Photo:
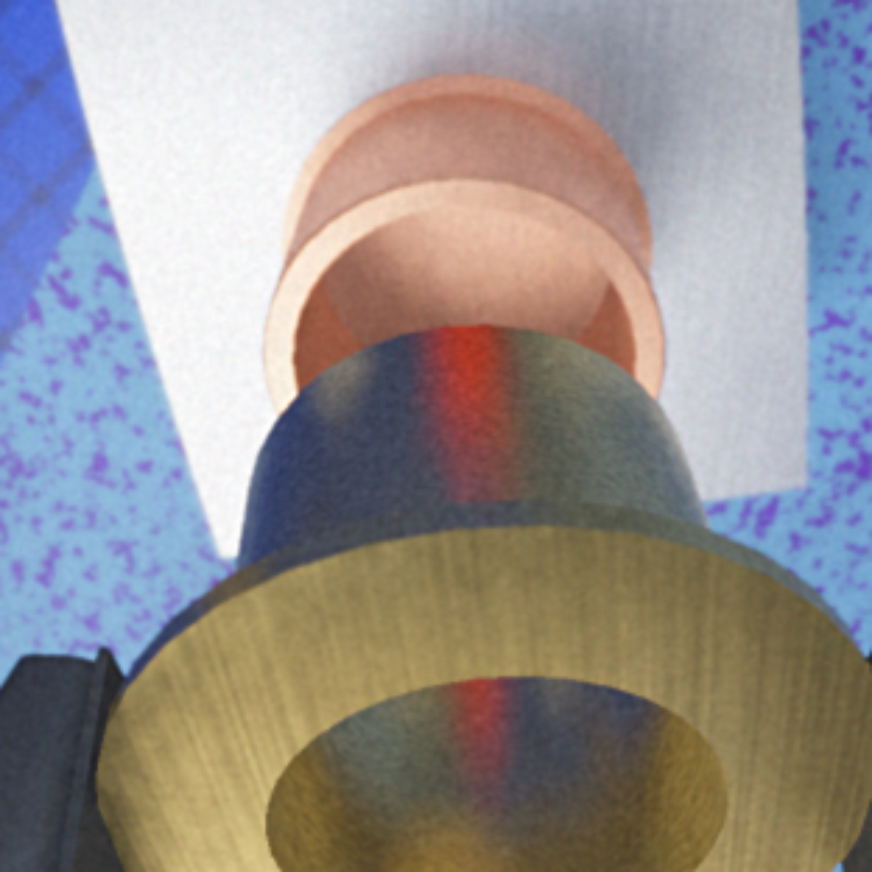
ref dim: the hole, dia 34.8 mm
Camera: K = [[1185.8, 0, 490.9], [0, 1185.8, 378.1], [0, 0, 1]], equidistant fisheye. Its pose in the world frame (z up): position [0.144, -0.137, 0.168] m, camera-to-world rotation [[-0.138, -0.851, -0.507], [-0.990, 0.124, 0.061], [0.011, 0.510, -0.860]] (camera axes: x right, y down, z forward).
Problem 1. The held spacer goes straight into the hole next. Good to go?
Not yet. Swing the held spacer's rear end 3° left, pivoting on its leading end. Shift the held spacer 0.7 mm left and 3.9 mm farther from the camera. Then push it straight in.
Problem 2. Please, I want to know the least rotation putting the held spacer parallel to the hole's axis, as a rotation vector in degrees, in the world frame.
[-3, 2, 0]
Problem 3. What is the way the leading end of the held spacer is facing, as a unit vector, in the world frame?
[0.03, 0.06, -1.00]
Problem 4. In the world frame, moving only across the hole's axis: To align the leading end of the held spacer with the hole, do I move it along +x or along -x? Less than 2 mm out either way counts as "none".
-x
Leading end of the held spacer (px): [470, 521]
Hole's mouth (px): [463, 367]
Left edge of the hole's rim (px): [291, 365]
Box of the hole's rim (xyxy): [291, 206, 636, 507]
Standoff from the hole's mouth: 30.2 mm
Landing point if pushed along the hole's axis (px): [471, 333]
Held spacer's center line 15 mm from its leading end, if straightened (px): [469, 657]
